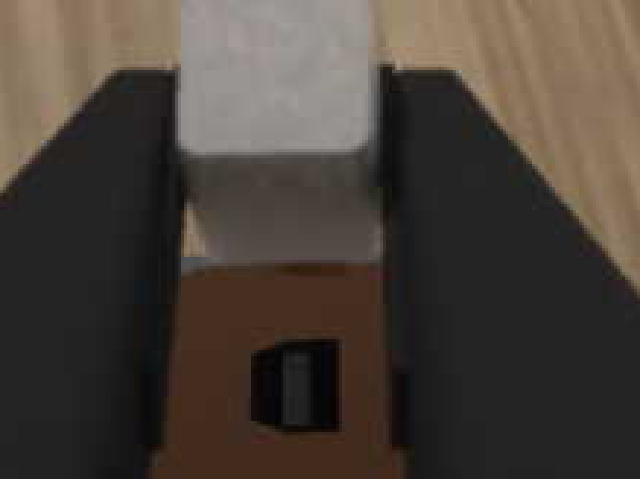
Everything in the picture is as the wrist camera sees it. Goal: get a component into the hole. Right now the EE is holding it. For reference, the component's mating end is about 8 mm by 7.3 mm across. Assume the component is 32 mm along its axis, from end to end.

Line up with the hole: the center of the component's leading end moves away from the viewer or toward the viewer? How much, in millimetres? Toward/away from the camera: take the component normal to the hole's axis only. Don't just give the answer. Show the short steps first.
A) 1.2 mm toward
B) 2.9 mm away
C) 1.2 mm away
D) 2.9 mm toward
Bottom at [300, 225], hole at [295, 385]
Gap along the axis ≈ 25.5 mm
Pushed straight in, it lands at [315, 350]
Its miss has a component of 31.8 px away from the viewer
Scale that way ≈ 11.07 px/mm
Offset = 31.8 / 11.07 = 2.9 mm
Answer: D
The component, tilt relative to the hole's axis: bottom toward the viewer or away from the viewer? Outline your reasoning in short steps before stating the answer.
Bottom at [300, 225]
30 mm back along its center line: [276, 63]
If it were straight, that would be at [276, 18]
The difference has a component of 43.3 px toward the viewer
At about 14.0 px/mm, that's 43.3 / 14.0 = 3.1 mm
Its rear end leans asin(3.1 / 30) = 6° that way, so its bottom points away from the viewer
Answer: Away
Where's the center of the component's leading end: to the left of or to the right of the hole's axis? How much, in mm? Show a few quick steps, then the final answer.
Bottom at [300, 225], hole at [295, 385]
Gap along the axis ≈ 25.5 mm
Pushed straight in, it lands at [315, 350]
Its miss has a component of 24.6 px to the right
Scale that way ≈ 11.58 px/mm
Offset = 24.6 / 11.58 = 2.1 mm
Answer: Right, 2.1 mm
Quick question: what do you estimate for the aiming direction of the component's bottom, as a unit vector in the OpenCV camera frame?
[0.02, 0.47, 0.88]
